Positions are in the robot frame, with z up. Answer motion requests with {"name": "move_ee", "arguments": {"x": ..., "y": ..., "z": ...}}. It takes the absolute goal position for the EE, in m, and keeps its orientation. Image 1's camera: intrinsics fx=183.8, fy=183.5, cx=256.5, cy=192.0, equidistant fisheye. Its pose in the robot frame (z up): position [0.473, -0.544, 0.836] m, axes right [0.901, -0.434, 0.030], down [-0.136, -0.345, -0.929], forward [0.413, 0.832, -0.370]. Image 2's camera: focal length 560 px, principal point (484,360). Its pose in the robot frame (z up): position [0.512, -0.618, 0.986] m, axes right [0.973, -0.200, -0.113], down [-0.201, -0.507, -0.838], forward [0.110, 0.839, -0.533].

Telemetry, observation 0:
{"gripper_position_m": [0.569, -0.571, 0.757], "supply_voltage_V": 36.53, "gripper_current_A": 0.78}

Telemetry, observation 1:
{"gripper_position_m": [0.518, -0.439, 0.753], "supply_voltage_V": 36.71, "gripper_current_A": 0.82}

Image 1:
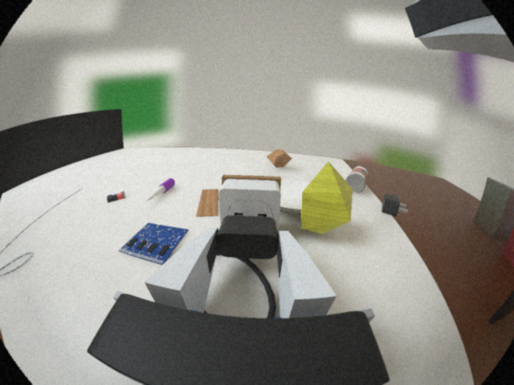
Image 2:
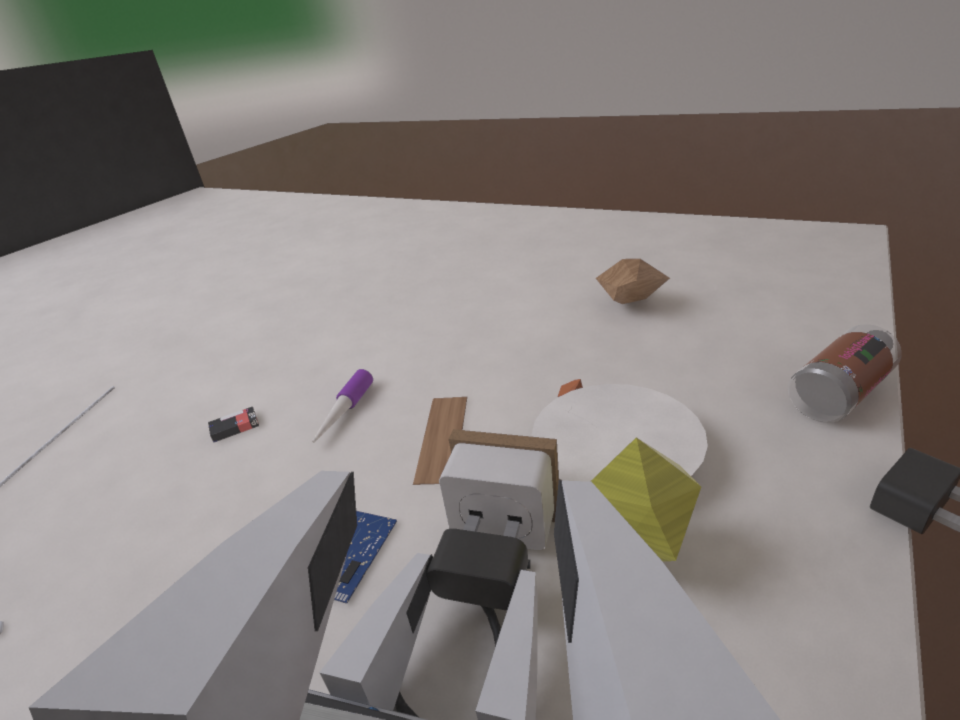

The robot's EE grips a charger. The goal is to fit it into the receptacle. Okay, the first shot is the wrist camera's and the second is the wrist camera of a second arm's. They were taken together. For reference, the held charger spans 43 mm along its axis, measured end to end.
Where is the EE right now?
[0.518, -0.439, 0.753]

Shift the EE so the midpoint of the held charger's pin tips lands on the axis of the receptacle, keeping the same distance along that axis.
{"name": "move_ee", "arguments": {"x": 0.518, "y": -0.439, "z": 0.753}}
